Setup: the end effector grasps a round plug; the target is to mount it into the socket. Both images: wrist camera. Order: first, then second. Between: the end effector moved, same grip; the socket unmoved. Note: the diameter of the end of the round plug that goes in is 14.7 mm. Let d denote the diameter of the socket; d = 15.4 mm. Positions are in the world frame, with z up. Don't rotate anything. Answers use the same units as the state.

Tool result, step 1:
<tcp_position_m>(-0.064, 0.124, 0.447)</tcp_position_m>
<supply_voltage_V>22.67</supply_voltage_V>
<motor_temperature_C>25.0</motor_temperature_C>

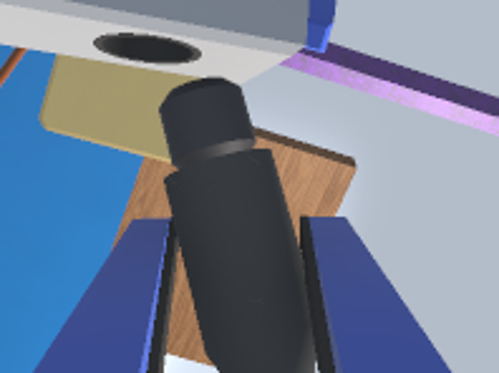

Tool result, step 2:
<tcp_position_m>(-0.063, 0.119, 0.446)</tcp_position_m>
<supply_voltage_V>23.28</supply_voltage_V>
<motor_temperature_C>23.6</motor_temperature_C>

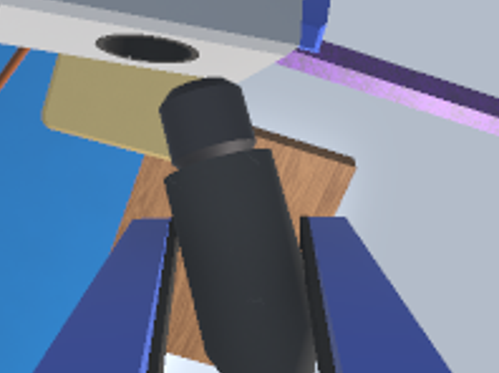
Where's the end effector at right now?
(-0.063, 0.119, 0.446)
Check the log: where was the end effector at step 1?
(-0.064, 0.124, 0.447)
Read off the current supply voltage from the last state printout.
23.28 V
